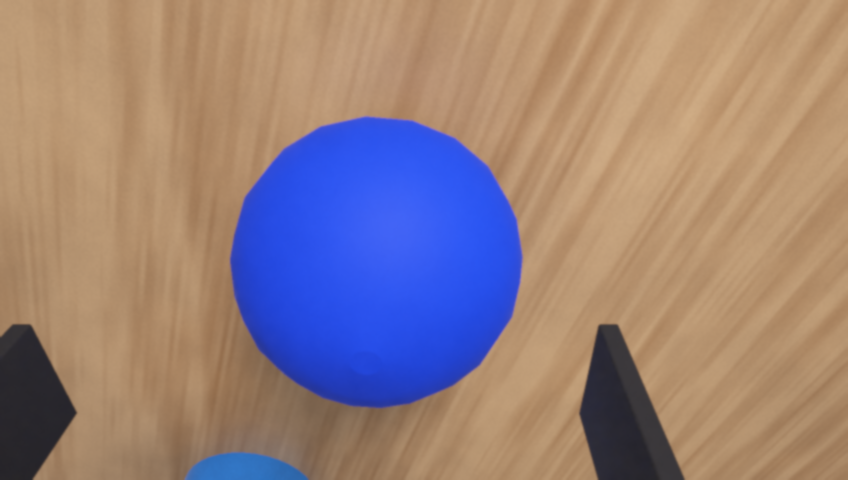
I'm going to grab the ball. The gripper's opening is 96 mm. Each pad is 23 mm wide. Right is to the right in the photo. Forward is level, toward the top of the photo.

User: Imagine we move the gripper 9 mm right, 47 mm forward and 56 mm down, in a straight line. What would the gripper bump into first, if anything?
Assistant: Nothing

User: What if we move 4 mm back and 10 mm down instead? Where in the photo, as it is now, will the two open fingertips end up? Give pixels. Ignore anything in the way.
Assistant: [92, 348] and [571, 348]

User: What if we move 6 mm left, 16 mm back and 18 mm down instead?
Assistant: [103, 360] and [530, 361]

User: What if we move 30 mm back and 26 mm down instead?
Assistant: [158, 378] and [543, 379]

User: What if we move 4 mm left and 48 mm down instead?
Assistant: [148, 229] and [525, 228]
